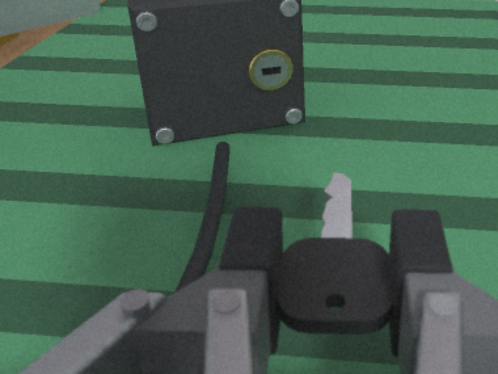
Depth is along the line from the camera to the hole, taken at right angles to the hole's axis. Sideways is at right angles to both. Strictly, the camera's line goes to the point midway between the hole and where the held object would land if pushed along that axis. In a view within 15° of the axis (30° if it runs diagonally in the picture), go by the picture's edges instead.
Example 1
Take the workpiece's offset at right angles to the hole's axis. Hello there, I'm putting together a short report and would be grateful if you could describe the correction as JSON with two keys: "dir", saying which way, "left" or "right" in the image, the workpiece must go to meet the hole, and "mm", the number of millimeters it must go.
{"dir": "left", "mm": 2.9}
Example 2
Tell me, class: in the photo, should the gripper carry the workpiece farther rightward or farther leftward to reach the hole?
It should carry it farther leftward.
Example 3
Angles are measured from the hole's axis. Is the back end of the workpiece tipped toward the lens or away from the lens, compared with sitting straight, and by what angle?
Toward the lens, 7°
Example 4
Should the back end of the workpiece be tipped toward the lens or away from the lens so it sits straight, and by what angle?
Away from the lens, 7°
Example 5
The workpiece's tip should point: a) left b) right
a
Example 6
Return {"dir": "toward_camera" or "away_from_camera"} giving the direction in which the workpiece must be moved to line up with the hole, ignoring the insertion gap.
{"dir": "away_from_camera"}
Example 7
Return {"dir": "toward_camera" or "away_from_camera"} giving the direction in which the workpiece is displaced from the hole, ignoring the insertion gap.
{"dir": "toward_camera"}
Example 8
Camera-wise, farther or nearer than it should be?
Nearer
